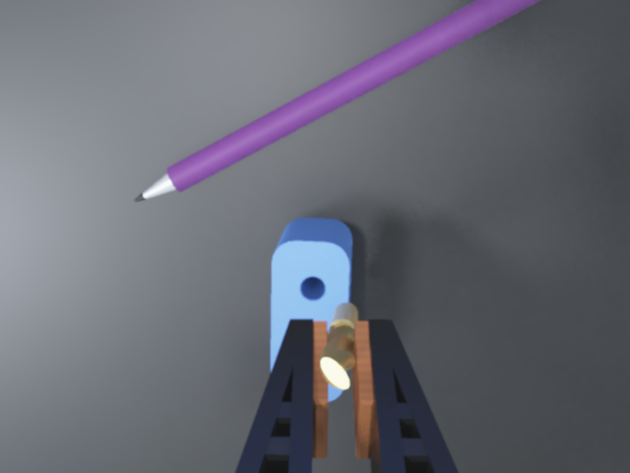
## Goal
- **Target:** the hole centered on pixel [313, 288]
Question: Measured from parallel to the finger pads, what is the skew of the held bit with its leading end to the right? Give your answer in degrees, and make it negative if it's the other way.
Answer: +4
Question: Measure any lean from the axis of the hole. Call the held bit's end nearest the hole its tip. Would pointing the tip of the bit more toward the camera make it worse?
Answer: No
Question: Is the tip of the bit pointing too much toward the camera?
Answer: No
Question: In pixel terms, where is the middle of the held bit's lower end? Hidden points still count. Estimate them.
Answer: x=346, y=313
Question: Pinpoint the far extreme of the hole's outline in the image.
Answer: x=311, y=300
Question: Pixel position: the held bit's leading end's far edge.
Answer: x=344, y=323
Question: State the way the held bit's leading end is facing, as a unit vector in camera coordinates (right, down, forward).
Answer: [0.06, -0.02, 1.00]
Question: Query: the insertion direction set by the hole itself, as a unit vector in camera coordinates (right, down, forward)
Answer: [0.08, -0.26, 0.96]
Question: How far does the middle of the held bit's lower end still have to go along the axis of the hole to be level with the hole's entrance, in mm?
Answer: 16 mm
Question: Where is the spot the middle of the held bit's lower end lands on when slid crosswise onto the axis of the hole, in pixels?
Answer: x=307, y=312
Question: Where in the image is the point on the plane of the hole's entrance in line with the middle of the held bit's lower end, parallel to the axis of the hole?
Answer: x=348, y=289
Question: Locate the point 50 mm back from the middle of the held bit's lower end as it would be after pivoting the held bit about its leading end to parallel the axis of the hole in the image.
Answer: x=334, y=423
